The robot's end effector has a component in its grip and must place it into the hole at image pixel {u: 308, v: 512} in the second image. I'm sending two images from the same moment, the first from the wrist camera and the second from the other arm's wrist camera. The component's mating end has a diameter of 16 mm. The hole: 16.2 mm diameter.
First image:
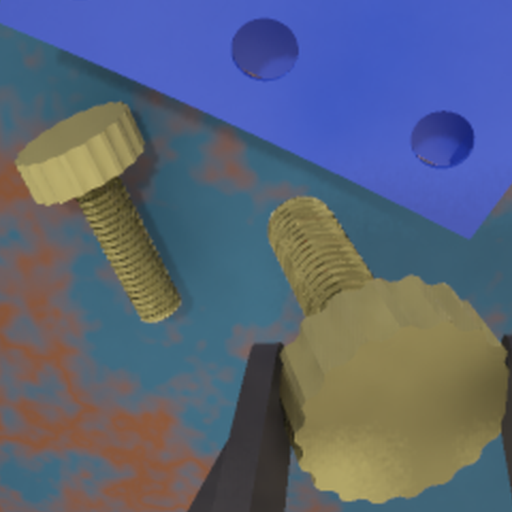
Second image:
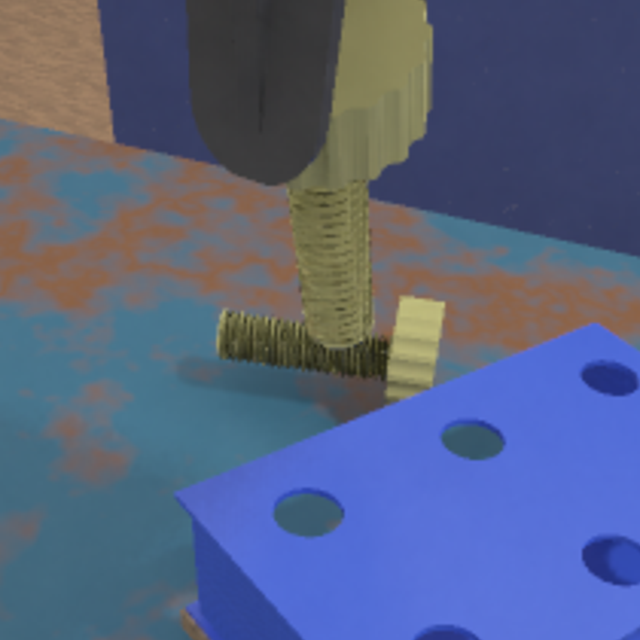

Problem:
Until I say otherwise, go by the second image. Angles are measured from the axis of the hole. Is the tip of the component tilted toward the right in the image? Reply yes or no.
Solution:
yes
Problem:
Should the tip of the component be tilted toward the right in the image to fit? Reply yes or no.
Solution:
no
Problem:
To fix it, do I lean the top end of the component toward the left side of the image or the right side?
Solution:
Right side
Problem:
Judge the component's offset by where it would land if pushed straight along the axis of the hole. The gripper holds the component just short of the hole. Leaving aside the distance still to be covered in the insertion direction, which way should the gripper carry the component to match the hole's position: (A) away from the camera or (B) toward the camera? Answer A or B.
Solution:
B
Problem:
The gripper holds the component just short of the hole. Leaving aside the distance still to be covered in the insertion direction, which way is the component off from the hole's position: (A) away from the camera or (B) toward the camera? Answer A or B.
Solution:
A
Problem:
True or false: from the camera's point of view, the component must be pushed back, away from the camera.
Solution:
False
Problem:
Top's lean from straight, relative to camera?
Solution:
18° toward the camera.
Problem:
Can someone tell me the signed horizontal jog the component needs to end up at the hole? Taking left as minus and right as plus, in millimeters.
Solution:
-4.8 mm
